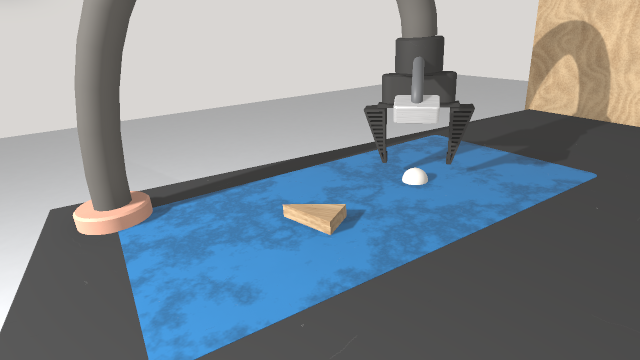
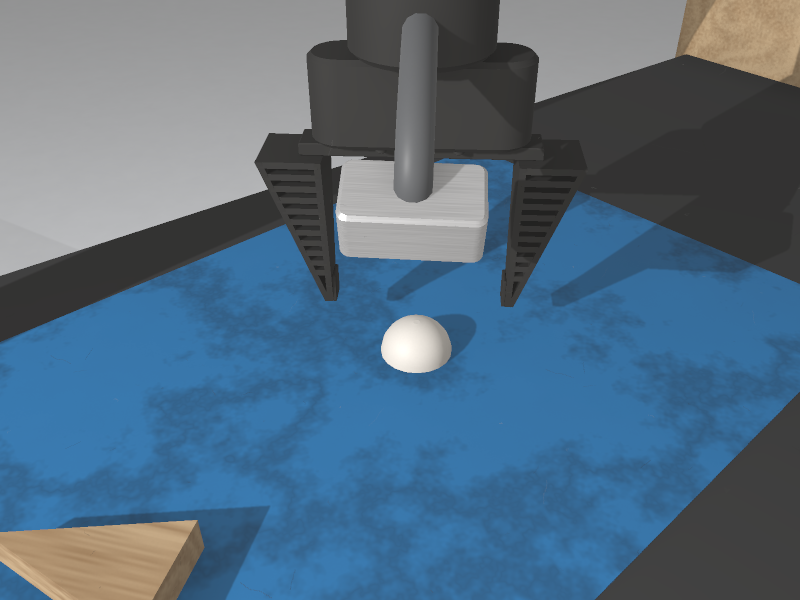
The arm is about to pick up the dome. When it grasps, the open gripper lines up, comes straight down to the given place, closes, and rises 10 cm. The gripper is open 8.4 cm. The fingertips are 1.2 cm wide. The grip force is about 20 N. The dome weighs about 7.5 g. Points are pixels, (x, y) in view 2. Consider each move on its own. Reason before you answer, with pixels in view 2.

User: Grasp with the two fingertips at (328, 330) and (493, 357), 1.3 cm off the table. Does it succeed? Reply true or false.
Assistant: Way in: clear.
The fingers overlap it by 0.4 cm from their tips.
They meet a corner or a slope.
That's too steep for friction to hold.
Answer: false

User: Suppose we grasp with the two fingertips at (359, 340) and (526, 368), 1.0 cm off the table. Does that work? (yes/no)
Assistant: Way in: clear.
The fingers overlap it by 0.7 cm from their tips.
They meet a corner or a slope.
That's too steep for friction to hold.
Answer: no
